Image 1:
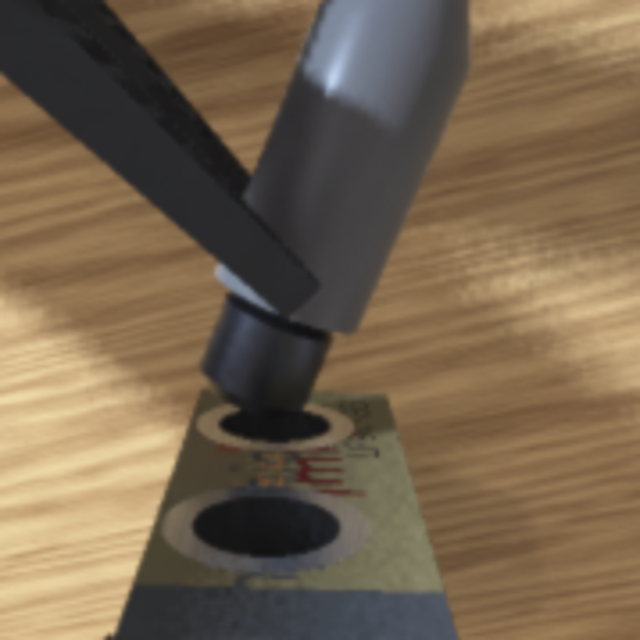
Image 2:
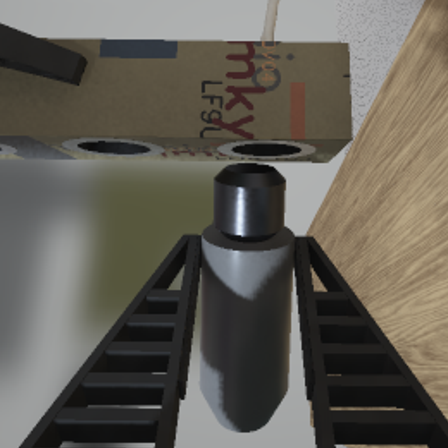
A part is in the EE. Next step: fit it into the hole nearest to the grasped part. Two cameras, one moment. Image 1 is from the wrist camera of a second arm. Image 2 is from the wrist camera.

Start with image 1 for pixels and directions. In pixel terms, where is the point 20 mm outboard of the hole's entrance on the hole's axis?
(278, 276)

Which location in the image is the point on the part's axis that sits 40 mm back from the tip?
(369, 99)

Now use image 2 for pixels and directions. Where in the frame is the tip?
(250, 168)

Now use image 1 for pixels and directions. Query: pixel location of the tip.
(246, 398)

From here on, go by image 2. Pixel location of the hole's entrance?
(266, 150)

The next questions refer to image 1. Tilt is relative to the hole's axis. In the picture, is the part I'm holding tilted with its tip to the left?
Yes

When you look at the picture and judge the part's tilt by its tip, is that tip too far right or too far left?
The tip is too far left.

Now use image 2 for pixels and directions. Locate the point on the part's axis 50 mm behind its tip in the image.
(243, 392)

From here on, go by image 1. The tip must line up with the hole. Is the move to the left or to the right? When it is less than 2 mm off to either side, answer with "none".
Right

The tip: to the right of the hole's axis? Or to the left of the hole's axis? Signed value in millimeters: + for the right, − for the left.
-4

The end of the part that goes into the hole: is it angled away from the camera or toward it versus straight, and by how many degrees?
Away from the camera, 2°

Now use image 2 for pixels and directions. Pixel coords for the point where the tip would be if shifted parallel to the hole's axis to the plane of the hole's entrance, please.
(250, 146)

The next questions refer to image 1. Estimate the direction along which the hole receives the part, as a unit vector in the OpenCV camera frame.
[-0.03, 0.96, 0.27]

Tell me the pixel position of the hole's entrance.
(275, 424)

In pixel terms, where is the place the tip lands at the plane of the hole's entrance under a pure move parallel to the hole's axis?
(246, 431)

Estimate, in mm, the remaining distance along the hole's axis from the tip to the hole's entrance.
5 mm

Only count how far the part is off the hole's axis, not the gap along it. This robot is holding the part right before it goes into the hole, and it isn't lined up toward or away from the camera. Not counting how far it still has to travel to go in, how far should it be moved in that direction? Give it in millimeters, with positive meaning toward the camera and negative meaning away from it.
-3 mm

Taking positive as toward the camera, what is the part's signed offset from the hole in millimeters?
+3 mm

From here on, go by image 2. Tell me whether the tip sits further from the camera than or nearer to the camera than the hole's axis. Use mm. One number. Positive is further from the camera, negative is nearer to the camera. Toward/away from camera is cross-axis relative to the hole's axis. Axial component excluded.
-4

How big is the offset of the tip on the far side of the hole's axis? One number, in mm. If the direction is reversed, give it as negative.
-4

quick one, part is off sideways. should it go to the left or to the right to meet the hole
to the right

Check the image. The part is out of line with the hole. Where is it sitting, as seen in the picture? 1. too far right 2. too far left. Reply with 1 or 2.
2
